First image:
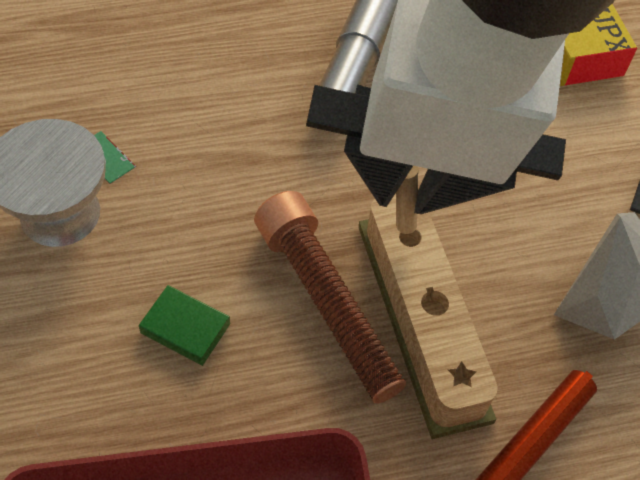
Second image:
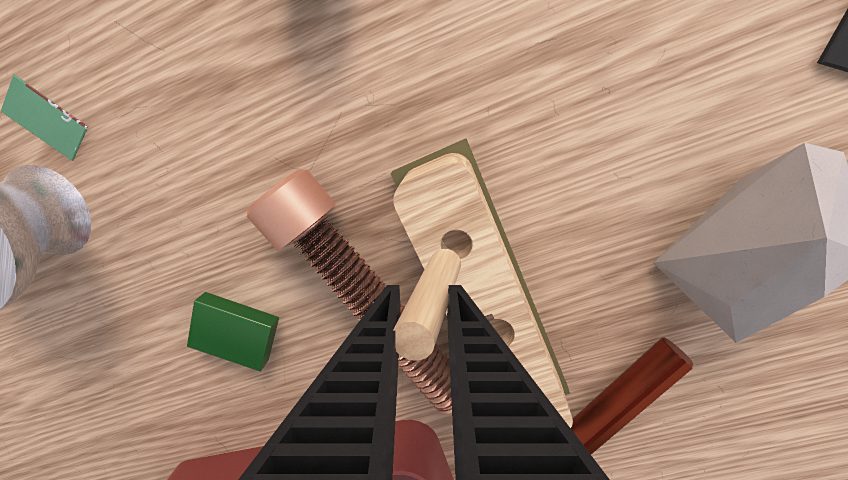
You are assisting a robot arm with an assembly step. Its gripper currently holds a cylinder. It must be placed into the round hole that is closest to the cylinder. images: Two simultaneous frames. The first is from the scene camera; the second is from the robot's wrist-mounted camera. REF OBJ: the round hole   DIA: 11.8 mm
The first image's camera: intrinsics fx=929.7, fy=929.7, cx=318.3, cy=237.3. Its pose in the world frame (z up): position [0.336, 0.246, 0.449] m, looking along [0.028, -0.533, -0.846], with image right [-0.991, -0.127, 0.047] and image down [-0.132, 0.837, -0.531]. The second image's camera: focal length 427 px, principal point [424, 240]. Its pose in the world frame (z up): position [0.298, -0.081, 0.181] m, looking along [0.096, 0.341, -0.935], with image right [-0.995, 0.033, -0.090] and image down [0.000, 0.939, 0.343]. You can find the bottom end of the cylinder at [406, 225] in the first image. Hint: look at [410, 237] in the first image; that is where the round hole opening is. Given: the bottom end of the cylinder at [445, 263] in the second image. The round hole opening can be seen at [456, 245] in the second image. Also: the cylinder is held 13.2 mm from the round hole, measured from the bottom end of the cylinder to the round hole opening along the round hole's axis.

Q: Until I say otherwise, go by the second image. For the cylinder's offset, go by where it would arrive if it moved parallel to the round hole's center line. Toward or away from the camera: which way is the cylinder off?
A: Away from the camera

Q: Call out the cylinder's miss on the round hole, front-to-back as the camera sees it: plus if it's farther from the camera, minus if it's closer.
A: +1.8 mm

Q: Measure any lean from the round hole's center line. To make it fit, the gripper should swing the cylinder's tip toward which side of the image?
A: Left

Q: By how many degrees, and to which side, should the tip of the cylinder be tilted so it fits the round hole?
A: 7.1° to the left
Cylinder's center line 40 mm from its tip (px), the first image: [406, 179]
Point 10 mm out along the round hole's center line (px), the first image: [412, 227]
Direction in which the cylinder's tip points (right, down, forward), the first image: [0.08, 0.54, 0.84]
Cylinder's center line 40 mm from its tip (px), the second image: [419, 323]
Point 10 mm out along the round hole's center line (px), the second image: [455, 255]
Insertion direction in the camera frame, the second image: [0.09, -0.34, 0.94]
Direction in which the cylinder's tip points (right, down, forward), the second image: [0.21, -0.34, 0.92]
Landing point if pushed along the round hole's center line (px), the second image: [447, 249]
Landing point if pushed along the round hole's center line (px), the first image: [403, 238]
